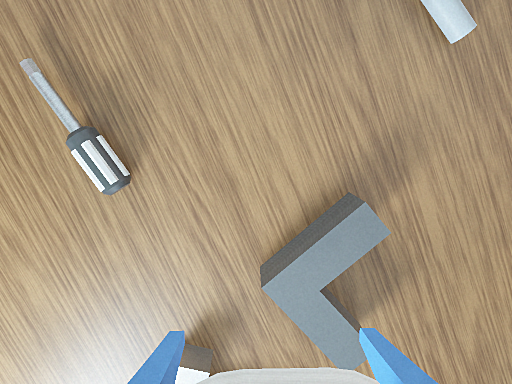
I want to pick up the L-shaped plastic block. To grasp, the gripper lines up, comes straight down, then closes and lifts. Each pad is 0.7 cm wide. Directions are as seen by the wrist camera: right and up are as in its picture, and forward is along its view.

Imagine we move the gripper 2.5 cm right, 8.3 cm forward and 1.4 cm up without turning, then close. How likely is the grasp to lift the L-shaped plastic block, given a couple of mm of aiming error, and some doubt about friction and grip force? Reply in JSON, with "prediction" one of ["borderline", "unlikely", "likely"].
{"prediction": "likely"}

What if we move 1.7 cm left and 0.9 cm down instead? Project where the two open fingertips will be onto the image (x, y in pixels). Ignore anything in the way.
(148, 355) and (323, 352)
